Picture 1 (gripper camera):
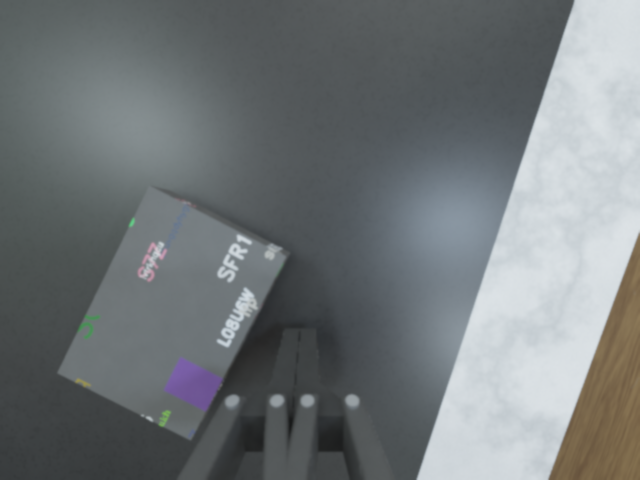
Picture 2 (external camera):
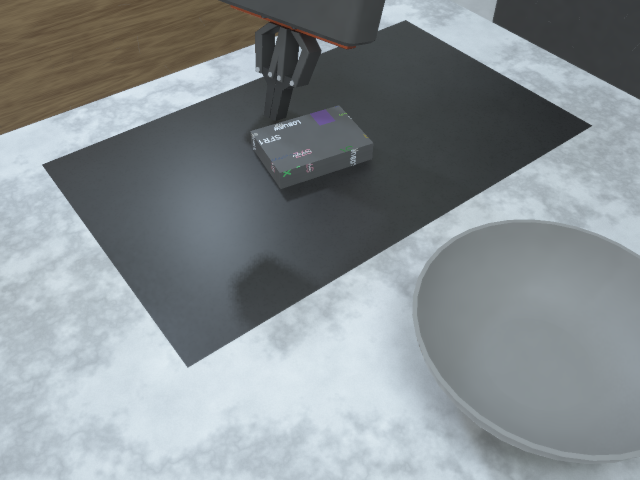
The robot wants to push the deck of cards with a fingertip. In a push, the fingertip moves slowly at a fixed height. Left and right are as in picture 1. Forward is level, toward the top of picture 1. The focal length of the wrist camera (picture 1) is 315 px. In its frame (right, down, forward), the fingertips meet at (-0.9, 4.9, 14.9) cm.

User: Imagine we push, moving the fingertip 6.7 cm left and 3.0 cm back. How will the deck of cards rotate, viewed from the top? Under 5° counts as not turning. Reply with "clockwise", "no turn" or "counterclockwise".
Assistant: clockwise

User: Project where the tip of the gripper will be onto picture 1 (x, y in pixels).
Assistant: (160, 406)

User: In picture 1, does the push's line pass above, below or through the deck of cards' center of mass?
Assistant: Below it

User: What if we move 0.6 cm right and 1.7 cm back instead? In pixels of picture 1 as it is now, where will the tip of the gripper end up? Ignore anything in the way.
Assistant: (313, 379)

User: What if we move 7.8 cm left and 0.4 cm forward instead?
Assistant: (135, 334)

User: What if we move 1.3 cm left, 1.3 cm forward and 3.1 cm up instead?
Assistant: (260, 342)
